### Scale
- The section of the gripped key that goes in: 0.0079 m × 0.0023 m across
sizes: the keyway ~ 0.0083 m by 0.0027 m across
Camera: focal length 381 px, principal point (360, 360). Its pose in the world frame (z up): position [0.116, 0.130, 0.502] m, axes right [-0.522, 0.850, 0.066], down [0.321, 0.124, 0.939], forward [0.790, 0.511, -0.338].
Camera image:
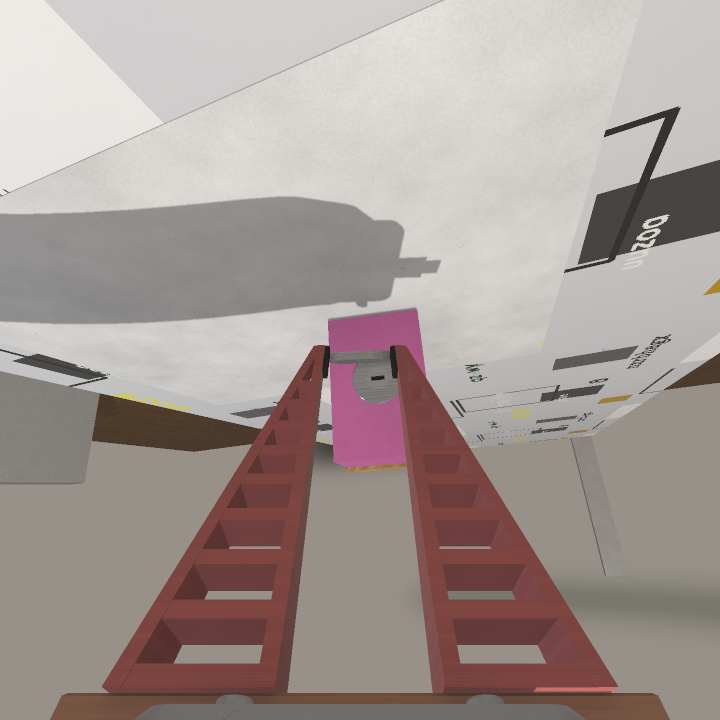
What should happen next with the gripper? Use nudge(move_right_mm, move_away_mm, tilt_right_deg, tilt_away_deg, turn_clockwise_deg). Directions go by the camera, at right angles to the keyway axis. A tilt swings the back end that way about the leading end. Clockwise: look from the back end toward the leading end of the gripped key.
nudge(-0.6, 3.1, 6, 14, -4)

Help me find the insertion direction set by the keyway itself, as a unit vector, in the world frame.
[0.76, 0.65, 0.00]

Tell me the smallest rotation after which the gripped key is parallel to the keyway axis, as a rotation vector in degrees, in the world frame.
[10, -12, -3]

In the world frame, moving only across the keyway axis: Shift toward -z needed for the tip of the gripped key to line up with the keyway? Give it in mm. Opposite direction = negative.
2.8
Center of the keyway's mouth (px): (377, 378)
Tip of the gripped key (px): (373, 362)
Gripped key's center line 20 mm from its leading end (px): (367, 359)
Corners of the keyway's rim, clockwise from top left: (371, 376), (384, 375), (384, 379), (371, 380)
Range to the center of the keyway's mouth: 23.5 cm
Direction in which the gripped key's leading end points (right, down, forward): [0.17, 0.06, 0.98]
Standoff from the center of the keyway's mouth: 38.1 mm
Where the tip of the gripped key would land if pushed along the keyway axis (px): (380, 382)
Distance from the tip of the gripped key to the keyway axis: 3.1 mm
